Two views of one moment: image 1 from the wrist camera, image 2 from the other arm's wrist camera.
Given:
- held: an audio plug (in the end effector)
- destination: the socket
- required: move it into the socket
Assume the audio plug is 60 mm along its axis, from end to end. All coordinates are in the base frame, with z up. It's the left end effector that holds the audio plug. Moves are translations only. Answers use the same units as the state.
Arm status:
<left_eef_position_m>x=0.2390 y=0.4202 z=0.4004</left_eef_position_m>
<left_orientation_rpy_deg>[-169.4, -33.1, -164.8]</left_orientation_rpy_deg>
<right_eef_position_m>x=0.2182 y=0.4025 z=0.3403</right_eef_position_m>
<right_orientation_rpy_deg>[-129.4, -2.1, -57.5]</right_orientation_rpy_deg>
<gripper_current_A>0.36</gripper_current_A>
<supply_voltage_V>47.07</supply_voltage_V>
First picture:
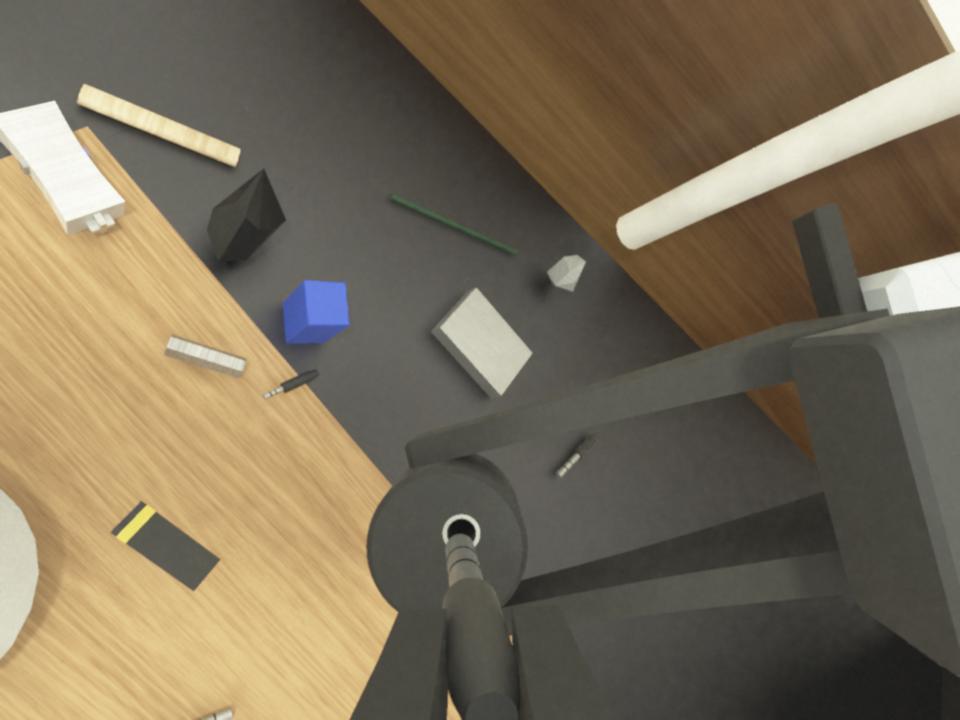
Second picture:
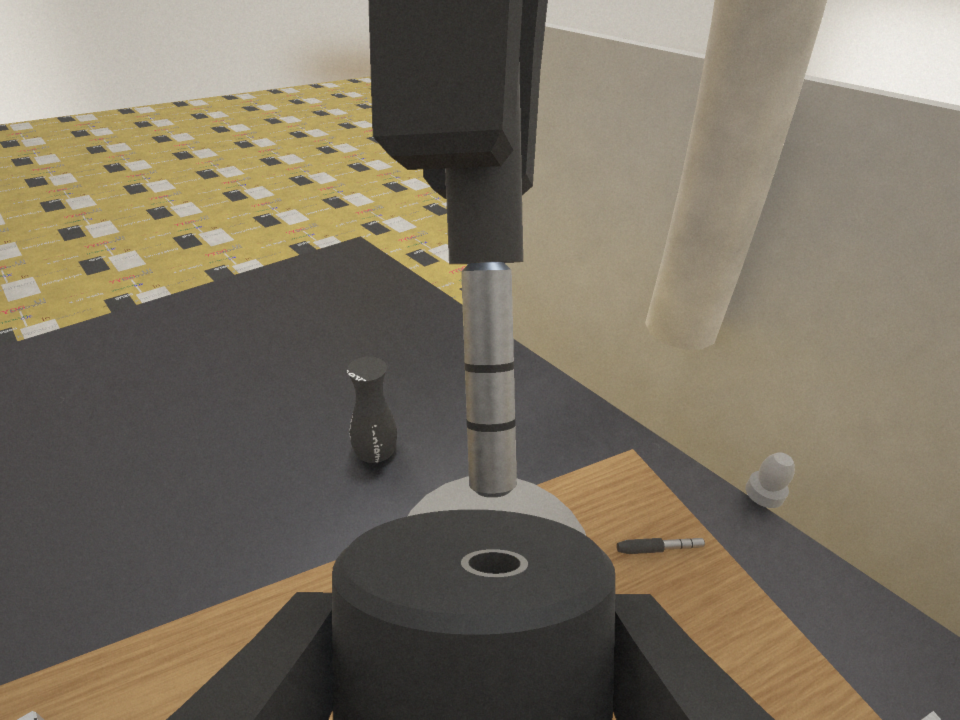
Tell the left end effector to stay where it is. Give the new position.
x=0.2390 y=0.4202 z=0.4004
